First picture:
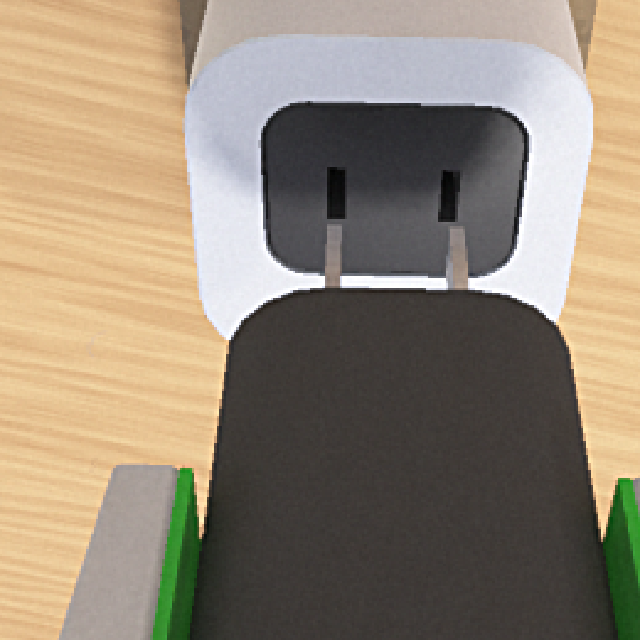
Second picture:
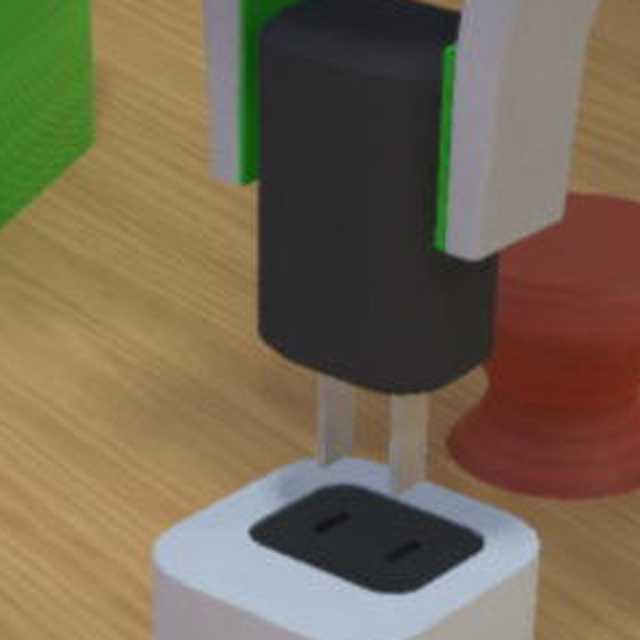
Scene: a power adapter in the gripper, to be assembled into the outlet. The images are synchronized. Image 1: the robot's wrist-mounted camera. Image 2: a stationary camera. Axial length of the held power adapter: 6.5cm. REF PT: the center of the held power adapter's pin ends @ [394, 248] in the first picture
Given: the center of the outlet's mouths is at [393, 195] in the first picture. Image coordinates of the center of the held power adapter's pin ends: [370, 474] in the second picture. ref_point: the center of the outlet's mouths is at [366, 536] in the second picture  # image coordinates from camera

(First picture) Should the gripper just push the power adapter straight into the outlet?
Yes. It's lined up and straight, so slide it straight in.
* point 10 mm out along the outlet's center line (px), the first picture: [393, 250]
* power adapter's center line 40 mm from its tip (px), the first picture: [399, 552]
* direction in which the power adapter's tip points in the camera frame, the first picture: [0.02, -0.68, 0.73]
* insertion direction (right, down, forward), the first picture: [0.02, -0.68, 0.74]
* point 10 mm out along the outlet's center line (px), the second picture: [368, 473]
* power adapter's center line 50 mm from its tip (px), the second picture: [380, 133]
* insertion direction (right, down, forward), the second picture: [-0.01, 0.87, 0.49]
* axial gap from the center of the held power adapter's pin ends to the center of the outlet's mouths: 9.8 mm
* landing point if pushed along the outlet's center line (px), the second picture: [368, 536]
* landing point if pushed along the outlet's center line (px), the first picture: [394, 194]
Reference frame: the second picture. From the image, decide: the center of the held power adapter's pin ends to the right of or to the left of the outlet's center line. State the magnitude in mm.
right, 0.2 mm
